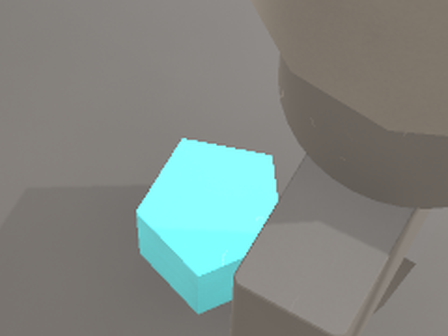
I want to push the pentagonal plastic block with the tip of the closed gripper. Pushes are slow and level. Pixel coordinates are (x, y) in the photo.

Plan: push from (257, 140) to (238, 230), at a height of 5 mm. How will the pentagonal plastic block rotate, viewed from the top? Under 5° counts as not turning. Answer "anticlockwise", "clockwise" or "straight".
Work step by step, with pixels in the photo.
In the photo, it goes mostly down.
The center of mass is at (213, 225). Projected to the push's height, it's at (213, 239).
The push's line passes right of the center of mass.
Pushing down, right of the center of mass, turns it clockwise.
Answer: clockwise
